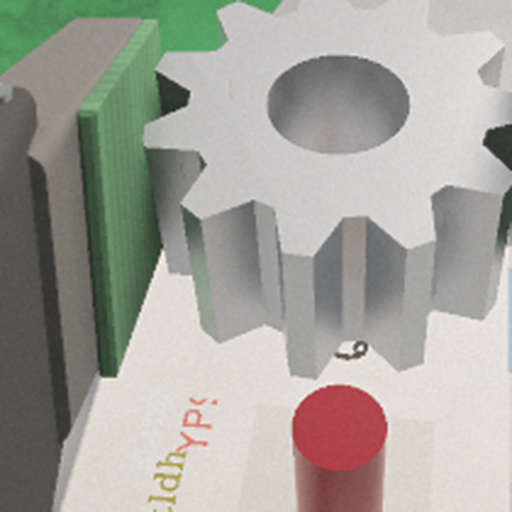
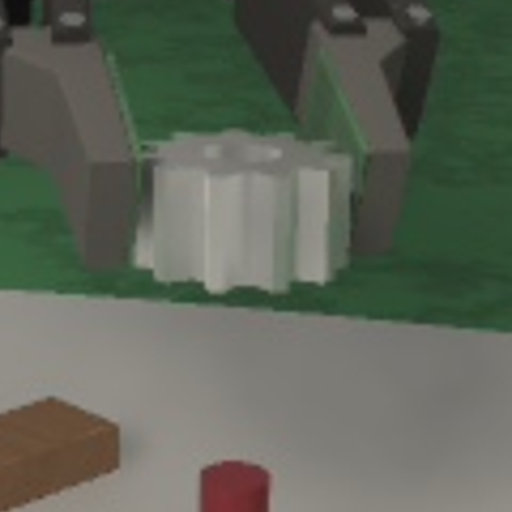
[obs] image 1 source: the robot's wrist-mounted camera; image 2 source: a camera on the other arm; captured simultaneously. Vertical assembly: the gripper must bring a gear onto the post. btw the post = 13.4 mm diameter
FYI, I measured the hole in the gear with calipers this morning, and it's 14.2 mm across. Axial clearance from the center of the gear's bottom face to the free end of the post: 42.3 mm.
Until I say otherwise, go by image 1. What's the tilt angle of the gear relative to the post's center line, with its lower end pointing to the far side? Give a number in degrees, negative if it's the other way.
+0.1
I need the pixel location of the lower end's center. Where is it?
(338, 230)
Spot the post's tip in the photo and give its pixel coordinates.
(339, 426)
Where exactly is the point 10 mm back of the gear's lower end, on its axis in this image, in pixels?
(338, 169)
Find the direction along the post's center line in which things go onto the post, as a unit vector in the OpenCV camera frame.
[0.00, 0.69, 0.72]
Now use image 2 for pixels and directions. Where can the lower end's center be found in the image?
(239, 260)
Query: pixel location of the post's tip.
(234, 475)
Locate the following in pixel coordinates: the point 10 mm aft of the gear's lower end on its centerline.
(240, 205)
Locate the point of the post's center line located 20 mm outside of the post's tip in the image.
(237, 376)
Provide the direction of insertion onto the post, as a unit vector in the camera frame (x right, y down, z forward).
[0.02, 0.88, 0.48]
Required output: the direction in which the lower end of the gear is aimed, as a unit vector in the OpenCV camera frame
[0.02, 0.88, 0.48]
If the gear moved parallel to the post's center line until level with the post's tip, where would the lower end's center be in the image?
(235, 476)
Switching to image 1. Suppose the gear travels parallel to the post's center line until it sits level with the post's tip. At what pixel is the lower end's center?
(339, 424)
